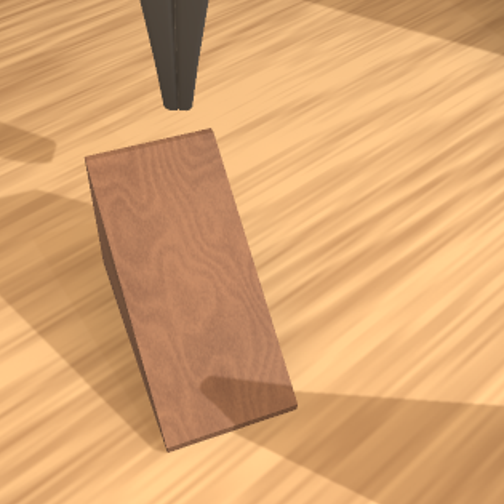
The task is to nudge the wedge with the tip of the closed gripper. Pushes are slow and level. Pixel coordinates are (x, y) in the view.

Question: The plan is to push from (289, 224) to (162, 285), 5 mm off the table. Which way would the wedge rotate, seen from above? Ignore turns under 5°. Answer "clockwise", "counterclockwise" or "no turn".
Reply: counterclockwise
